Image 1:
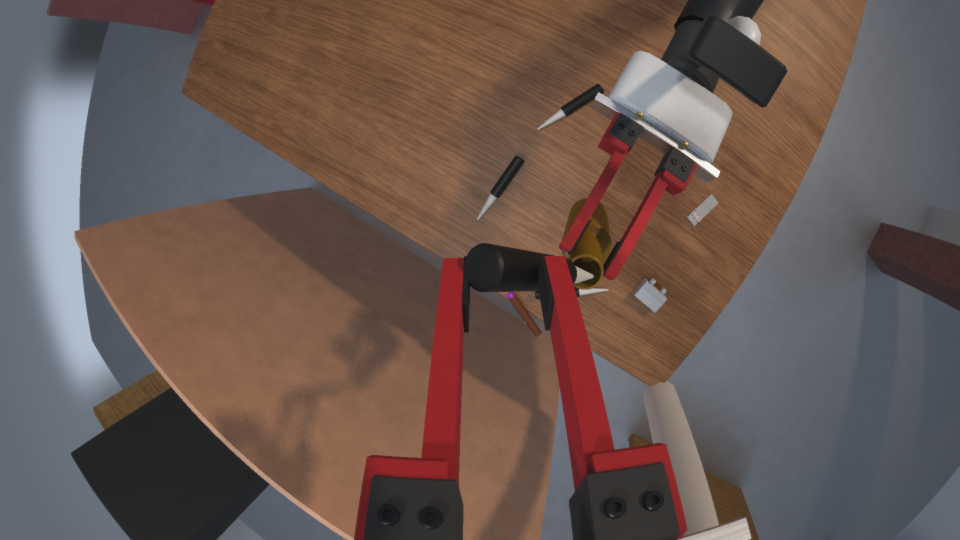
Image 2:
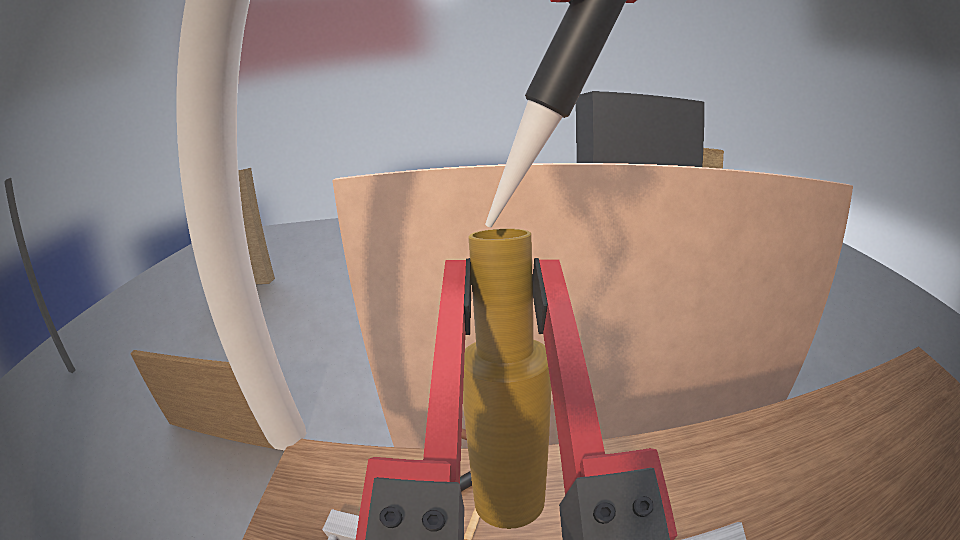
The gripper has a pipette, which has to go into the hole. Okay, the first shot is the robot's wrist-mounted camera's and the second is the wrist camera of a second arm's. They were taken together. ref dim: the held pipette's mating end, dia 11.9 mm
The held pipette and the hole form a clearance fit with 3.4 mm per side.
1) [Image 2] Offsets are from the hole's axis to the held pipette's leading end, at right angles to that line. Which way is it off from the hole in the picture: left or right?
Left

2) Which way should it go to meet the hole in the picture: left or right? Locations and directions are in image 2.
Right

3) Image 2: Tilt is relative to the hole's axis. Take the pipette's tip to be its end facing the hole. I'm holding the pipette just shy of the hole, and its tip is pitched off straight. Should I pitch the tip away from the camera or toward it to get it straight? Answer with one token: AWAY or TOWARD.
TOWARD

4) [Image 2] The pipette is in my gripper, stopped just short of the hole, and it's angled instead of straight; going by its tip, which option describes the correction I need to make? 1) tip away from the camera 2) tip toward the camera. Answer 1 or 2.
2

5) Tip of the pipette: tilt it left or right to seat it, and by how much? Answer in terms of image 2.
Right by 28°

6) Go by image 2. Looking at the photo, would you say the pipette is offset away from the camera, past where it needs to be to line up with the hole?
No

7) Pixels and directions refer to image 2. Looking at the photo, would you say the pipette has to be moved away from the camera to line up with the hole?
Yes
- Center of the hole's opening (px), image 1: (584, 272)
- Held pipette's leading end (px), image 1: (591, 276)
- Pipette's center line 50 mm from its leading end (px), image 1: (556, 273)
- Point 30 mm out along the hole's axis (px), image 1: (583, 295)
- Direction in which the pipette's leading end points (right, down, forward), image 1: [0.58, 0.04, 0.81]
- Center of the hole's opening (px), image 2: (499, 233)
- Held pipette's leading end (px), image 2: (488, 225)
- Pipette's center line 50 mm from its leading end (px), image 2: (555, 89)
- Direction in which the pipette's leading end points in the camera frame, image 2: [-0.41, 0.82, 0.40]
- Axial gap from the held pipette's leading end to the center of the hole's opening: 3 mm
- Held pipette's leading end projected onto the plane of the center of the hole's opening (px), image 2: (489, 235)
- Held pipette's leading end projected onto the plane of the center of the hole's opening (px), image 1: (591, 274)
